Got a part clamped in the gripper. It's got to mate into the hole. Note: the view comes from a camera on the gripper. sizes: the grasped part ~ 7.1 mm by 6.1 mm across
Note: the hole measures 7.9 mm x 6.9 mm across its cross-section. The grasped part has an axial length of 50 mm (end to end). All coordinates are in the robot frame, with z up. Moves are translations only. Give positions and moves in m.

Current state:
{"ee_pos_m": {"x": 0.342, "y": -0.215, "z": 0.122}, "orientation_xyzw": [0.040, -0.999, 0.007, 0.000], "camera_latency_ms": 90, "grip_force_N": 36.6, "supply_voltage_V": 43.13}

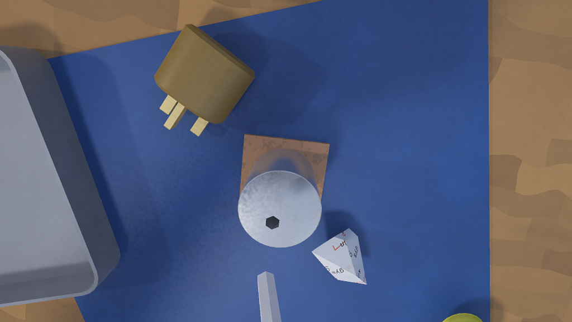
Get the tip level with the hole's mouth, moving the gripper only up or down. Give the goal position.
{"x": 0.342, "y": -0.215, "z": 0.081}

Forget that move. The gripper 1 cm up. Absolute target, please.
{"x": 0.342, "y": -0.215, "z": 0.132}
